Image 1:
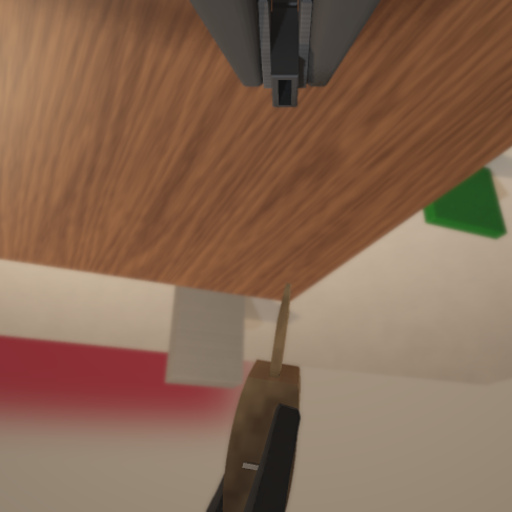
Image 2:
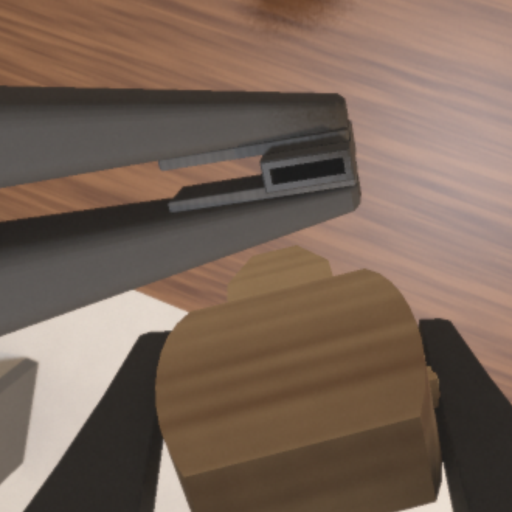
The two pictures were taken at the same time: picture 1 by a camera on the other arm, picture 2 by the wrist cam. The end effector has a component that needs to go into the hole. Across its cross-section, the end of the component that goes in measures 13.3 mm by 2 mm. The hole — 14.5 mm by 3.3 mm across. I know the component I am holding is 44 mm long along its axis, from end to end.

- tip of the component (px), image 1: [288, 283]
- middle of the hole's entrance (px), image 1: [284, 92]
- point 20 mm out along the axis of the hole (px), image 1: [284, 169]
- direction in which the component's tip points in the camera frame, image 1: [0.15, -0.96, 0.22]
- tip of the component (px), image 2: [275, 253]
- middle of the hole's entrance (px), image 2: [307, 171]
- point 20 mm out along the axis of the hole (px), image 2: [299, 201]
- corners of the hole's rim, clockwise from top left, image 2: [269, 169], [342, 157], [345, 173], [272, 185]
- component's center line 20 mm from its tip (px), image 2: [289, 335]
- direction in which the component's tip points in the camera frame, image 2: [-0.14, -0.40, 0.91]
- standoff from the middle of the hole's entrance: 46.5 mm
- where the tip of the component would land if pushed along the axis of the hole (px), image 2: [299, 168]
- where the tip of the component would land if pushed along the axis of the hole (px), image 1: [288, 90]
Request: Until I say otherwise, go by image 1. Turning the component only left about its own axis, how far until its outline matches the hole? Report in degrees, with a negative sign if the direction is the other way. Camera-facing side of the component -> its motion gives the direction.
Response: -2
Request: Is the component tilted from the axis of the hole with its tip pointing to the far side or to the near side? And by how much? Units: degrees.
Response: 9° to the near side
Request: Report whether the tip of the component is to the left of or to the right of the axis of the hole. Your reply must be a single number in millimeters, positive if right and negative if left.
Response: 0.8
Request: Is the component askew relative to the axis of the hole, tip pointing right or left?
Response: right
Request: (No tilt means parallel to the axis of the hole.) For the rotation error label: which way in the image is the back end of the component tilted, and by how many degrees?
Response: Left, 9°
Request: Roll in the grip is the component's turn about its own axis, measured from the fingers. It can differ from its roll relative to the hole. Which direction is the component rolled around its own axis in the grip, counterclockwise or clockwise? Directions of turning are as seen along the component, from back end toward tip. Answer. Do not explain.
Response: counterclockwise
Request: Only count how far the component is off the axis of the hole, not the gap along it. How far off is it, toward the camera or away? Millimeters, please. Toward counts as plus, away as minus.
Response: +1.3 mm
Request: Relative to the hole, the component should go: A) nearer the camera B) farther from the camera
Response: B
